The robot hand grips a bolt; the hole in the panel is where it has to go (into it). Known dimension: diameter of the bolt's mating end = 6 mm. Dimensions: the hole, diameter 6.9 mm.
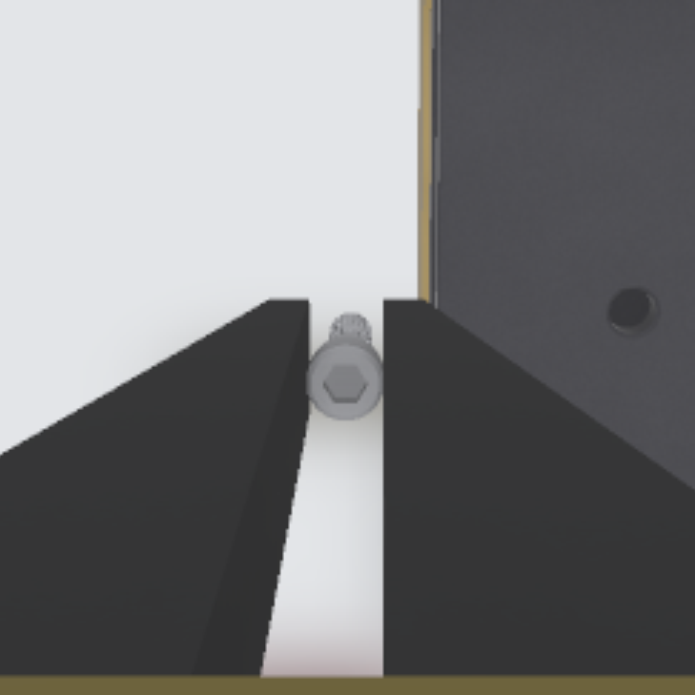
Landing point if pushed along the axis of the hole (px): x=350, y=314
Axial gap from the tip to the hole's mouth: 11.0 mm
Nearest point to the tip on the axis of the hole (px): x=649, y=330
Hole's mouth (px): x=633, y=312
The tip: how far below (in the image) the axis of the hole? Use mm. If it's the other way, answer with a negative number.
0.1
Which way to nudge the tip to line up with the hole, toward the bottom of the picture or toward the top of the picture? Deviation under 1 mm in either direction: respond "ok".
ok
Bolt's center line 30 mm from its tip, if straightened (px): x=351, y=392
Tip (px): x=350, y=332
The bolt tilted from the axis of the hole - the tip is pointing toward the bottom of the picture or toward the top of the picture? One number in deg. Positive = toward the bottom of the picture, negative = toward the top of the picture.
2
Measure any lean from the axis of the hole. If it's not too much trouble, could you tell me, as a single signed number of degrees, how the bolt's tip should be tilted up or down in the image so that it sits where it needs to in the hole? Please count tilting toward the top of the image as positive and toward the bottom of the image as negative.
+2°
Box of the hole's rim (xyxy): [610, 289, 656, 335]
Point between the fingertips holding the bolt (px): x=347, y=351
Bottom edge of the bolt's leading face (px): x=351, y=352
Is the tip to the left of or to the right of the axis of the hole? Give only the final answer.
Left
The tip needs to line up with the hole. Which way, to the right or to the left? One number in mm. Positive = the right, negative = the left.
41.9
